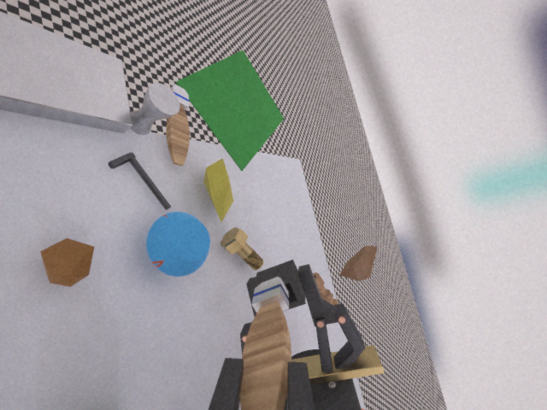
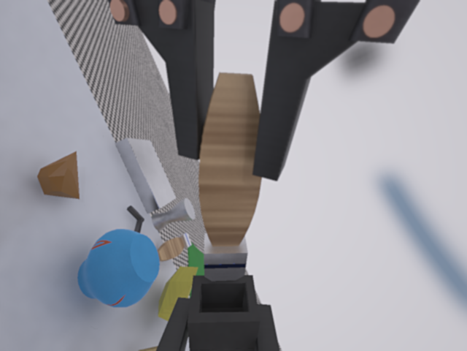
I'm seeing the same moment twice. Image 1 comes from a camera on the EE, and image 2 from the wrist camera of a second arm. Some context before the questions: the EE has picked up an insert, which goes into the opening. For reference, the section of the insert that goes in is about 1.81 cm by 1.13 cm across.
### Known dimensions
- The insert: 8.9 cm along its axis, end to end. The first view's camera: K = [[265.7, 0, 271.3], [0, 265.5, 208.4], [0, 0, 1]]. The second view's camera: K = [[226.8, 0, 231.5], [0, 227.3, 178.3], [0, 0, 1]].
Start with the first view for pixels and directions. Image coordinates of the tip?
(272, 283)

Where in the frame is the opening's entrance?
(278, 296)

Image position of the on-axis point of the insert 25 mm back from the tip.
(270, 310)

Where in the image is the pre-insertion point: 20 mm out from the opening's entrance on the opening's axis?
(276, 316)

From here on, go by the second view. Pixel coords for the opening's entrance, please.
(223, 296)

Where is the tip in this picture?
(223, 274)

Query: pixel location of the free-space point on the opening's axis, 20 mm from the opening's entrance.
(225, 264)

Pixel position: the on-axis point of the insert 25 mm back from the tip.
(225, 237)

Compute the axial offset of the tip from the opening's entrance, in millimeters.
1.1 mm

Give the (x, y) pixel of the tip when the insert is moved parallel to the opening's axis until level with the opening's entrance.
(223, 275)

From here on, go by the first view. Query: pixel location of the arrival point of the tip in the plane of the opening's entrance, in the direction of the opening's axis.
(272, 283)

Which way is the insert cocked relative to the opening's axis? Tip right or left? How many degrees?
Left, 2.8°

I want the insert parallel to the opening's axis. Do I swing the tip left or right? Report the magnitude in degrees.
Right, 2.8°

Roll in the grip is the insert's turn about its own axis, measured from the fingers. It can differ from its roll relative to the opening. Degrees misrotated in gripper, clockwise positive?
-27.2°

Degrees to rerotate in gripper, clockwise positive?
+27.2°

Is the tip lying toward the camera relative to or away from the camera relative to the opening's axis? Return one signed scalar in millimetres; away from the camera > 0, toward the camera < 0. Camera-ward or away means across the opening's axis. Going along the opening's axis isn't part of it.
-9.4

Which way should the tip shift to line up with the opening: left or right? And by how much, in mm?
Right, 5.5 mm

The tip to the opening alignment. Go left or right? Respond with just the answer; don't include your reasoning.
Right

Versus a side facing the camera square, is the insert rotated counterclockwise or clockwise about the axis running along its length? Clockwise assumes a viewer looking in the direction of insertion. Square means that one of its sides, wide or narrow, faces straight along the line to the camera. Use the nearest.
Counterclockwise

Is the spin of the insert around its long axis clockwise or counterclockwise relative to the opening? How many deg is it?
Counterclockwise, 1.6°

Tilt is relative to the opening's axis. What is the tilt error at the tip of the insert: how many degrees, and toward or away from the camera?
4.3° toward the camera

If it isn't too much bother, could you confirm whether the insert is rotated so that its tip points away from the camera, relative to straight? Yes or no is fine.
No

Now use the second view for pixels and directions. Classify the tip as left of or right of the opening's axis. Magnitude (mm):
Left, 0.6 mm
